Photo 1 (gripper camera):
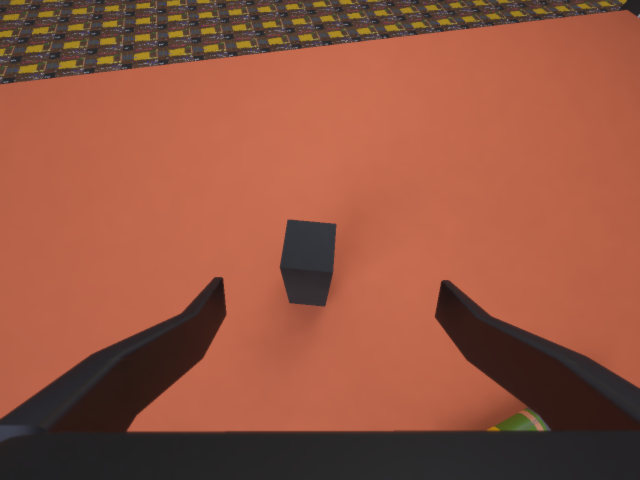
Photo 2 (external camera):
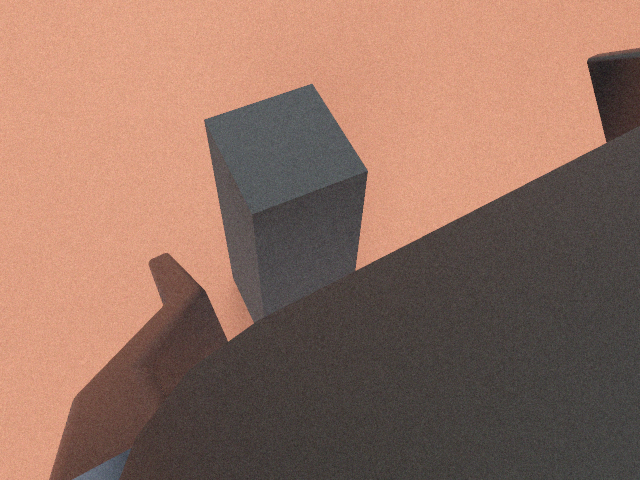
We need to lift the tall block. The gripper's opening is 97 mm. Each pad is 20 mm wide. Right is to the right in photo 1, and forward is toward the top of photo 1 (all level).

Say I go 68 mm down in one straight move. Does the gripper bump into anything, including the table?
No
